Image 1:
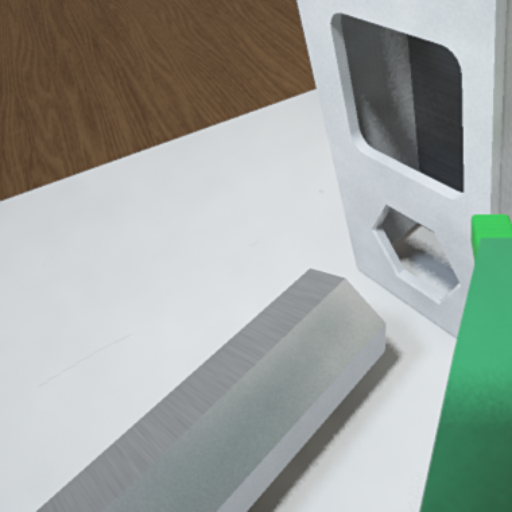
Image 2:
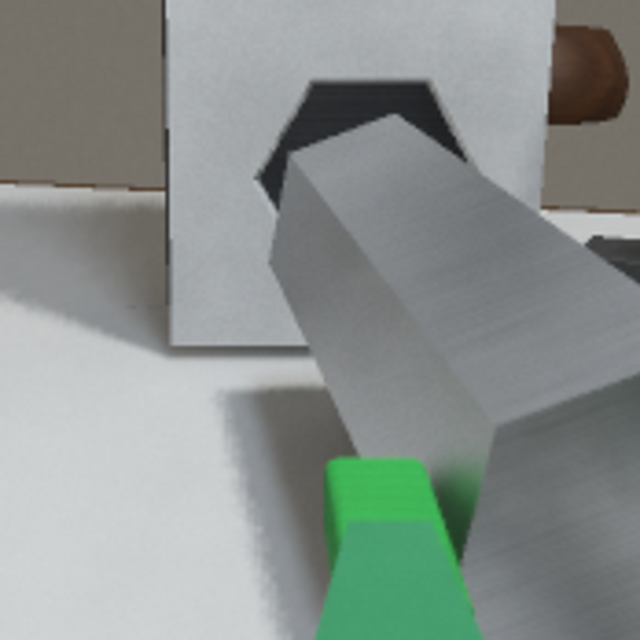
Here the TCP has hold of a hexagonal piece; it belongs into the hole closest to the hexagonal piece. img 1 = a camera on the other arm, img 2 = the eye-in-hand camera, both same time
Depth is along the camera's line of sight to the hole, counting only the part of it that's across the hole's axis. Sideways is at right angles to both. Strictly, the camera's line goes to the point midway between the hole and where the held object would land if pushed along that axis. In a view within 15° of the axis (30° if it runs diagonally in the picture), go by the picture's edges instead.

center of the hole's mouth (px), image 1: (413, 256)
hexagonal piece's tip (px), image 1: (347, 309)
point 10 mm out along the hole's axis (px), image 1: (394, 272)
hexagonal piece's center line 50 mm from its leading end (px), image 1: (227, 432)
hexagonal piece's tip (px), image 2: (372, 223)
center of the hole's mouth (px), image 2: (368, 180)
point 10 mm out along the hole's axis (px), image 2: (372, 190)
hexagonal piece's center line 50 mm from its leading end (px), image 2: (439, 302)
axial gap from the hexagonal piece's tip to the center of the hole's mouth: 31.1 mm
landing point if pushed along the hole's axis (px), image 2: (356, 188)
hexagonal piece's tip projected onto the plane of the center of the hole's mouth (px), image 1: (409, 256)

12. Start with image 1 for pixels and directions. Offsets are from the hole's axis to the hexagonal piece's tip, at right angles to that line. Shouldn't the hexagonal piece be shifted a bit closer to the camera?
Yes

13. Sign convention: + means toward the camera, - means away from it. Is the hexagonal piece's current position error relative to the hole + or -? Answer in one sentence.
The error is -.

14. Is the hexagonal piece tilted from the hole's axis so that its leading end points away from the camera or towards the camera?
away

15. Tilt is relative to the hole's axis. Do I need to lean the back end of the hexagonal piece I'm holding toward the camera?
No.

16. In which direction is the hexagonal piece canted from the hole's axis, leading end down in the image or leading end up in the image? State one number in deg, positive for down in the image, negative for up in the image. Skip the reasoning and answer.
-4.6

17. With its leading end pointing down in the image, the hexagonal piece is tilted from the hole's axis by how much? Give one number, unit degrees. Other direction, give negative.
-4.6

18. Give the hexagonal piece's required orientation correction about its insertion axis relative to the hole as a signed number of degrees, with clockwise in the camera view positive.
20.0°

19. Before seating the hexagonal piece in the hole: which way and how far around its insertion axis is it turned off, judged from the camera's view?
counterclockwise 20.0°
